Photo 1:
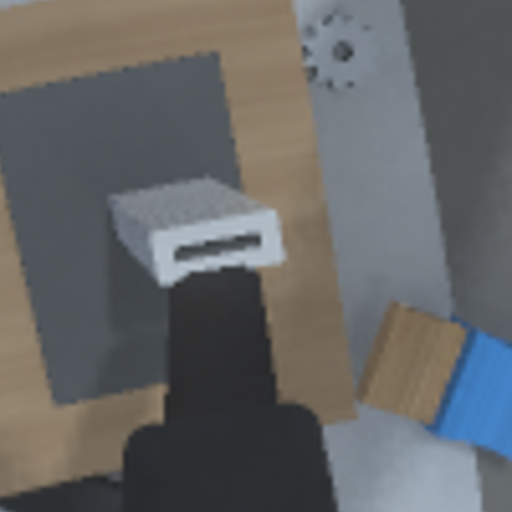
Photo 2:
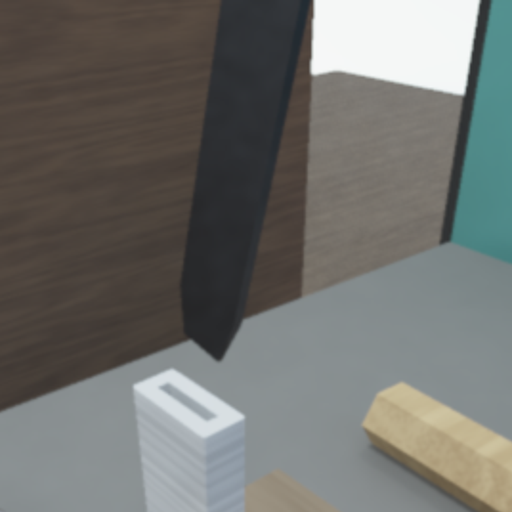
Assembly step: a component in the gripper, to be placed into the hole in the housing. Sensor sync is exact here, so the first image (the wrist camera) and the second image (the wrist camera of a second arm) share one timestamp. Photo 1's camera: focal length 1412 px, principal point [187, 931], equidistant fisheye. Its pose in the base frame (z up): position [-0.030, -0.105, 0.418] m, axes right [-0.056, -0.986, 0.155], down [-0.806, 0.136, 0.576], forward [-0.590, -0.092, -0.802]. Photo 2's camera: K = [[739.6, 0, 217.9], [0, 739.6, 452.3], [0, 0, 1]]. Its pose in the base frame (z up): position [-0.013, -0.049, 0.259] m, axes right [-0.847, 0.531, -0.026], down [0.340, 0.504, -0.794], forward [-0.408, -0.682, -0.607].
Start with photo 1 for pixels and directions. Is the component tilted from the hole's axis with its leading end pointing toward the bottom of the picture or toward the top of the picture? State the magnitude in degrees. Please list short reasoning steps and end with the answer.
Leading end at [214, 271]
50 mm back along its center line: [220, 382]
If it were straight, that would be at [286, 333]
The difference has a component of 49.8 px toward the bottom of the picture
At about 7.8 px/mm, that's 49.8 / 7.8 = 6.4 mm
Its back end leans asin(6.4 / 50) = 7° that way, so its leading end points toward the top of the picture
Answer: 7° up

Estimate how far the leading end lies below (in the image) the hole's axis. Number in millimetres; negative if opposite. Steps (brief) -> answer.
Leading end at [214, 271], hole at [217, 247]
Gap along the axis ≈ 11.2 mm
Pushed straight in, it lands at [202, 260]
Its miss has a component of 13.3 px toward the bottom of the picture
Scale that way ≈ 5.93 px/mm
Offset = 13.3 / 5.93 = 2.2 mm
Answer: 2.2

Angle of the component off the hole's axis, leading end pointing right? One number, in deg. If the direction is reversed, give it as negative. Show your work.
Leading end at [214, 271]
50 mm back along its center line: [220, 382]
If it were straight, that would be at [286, 333]
The difference has a component of 62.6 px left
At about 8.05 px/mm, that's 62.6 / 8.05 = 7.8 mm
Its back end leans asin(7.8 / 50) = 9° that way, so its leading end points right
Answer: 9

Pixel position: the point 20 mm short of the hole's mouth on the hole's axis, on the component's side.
[241, 265]

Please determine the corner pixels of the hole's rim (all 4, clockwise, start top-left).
[172, 248], [260, 231], [262, 246], [175, 263]

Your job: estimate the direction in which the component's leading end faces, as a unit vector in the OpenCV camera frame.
[0.00, -0.68, 0.73]

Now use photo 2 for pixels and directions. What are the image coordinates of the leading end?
[202, 347]

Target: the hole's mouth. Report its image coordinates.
[187, 401]

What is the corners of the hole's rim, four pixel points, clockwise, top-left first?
[157, 387], [168, 382], [218, 416], [206, 422]

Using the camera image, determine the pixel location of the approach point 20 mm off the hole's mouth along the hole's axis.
[180, 294]

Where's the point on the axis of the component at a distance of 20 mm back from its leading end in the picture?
[222, 233]

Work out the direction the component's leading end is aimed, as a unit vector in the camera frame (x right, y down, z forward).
[-0.16, 0.74, 0.66]

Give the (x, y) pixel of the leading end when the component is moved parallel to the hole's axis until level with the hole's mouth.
[204, 404]
